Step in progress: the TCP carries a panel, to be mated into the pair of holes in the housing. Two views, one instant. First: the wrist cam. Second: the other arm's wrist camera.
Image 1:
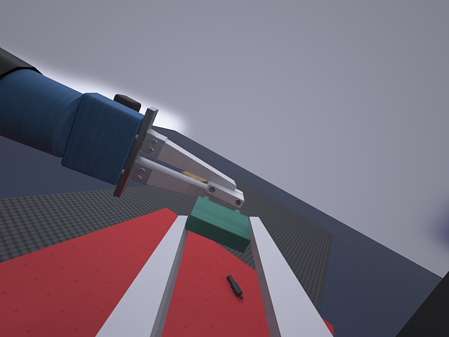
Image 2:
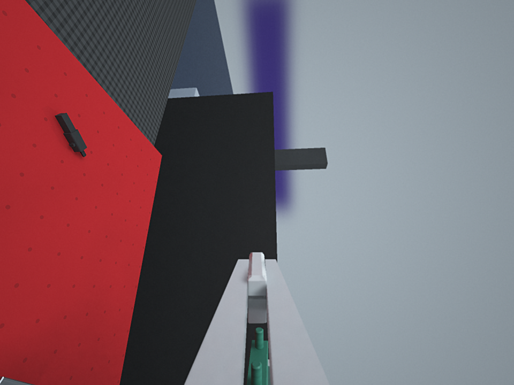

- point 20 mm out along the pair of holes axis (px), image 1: [224, 206]

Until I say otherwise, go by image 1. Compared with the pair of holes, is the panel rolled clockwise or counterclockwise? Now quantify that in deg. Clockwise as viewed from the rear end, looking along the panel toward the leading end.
counterclockwise, 3.8°

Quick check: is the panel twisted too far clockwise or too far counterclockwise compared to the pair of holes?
counterclockwise
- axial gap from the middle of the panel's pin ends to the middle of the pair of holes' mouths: 23.2 mm
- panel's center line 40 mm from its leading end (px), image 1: [217, 232]

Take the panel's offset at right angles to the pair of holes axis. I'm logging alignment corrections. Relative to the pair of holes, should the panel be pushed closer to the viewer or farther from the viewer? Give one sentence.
It should be pushed farther from the viewer.

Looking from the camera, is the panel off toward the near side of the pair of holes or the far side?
Near side
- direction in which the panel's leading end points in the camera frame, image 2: [0.00, -1.00, -0.04]

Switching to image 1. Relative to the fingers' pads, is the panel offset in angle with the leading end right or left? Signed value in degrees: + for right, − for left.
+3.6
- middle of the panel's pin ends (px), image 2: [257, 344]
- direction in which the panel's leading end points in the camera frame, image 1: [0.05, -0.26, 0.97]
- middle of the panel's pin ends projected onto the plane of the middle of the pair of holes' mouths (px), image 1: [222, 194]

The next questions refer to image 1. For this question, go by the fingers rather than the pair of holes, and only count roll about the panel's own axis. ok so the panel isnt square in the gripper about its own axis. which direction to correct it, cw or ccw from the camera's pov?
ccw

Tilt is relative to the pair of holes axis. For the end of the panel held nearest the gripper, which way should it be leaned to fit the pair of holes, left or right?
right

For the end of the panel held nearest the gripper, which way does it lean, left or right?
left
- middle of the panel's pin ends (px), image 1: [221, 205]
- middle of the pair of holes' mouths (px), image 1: [225, 196]
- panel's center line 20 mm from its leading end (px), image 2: [257, 378]
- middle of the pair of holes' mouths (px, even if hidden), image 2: [256, 302]
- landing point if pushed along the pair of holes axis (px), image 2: [257, 306]
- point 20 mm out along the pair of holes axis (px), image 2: [257, 335]
